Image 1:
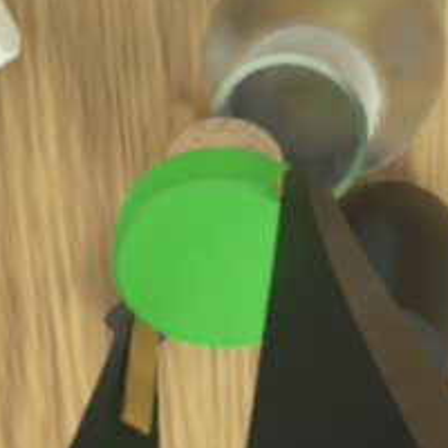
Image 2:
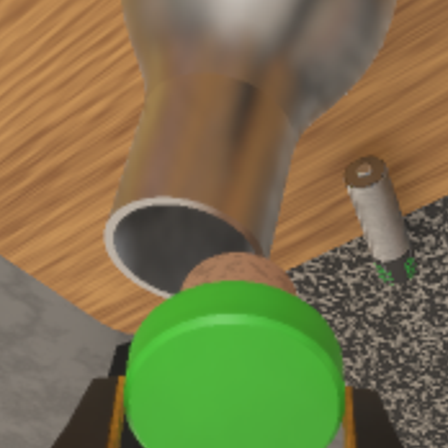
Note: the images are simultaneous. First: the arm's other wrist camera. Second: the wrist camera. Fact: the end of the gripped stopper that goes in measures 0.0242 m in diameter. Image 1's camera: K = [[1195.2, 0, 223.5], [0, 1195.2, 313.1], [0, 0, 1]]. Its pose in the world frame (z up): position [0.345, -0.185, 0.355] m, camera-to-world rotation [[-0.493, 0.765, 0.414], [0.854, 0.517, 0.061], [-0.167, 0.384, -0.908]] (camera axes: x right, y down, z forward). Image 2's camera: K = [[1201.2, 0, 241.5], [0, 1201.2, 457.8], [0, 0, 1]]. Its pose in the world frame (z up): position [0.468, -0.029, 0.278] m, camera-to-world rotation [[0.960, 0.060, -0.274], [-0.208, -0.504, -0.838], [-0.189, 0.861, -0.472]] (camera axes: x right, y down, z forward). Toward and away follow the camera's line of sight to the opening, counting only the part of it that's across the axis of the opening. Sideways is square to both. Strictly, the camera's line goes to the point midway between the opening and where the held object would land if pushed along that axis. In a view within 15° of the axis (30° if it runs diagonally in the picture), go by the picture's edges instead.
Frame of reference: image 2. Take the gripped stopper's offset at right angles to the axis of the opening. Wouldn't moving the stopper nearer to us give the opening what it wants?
Yes
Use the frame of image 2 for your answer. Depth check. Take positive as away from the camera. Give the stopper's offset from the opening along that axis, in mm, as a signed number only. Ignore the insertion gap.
+2.5
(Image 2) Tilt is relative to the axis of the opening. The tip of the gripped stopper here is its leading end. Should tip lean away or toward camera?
toward
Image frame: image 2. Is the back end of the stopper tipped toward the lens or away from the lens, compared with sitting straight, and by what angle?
Toward the lens, 20°
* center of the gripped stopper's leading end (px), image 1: (224, 167)
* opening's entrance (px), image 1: (287, 135)
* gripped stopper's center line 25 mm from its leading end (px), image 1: (221, 260)
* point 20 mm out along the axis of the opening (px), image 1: (271, 167)
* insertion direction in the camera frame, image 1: [0.17, -0.38, 0.91]
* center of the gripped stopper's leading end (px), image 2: (238, 302)
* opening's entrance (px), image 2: (184, 254)
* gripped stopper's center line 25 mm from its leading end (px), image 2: (234, 396)
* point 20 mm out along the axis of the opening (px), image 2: (158, 351)
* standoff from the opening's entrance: 5.1 mm
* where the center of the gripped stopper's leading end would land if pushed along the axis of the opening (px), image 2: (244, 279)
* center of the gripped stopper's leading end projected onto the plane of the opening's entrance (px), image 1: (229, 159)
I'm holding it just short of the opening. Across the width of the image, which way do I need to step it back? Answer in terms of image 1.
To the right.
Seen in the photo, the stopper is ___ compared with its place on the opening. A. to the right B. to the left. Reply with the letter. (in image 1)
B
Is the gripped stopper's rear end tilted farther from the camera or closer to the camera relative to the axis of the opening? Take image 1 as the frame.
farther
